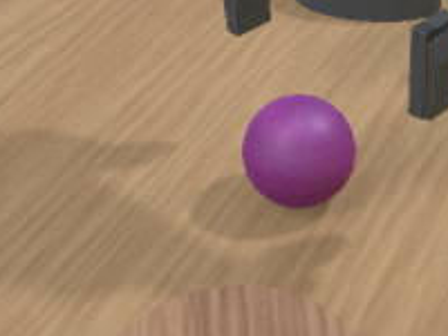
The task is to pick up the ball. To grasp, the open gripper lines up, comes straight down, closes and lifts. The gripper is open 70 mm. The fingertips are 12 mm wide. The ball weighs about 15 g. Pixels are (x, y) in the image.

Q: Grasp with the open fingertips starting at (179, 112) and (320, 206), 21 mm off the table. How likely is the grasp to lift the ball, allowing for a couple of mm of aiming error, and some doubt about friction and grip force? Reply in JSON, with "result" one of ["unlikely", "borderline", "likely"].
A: {"result": "borderline"}
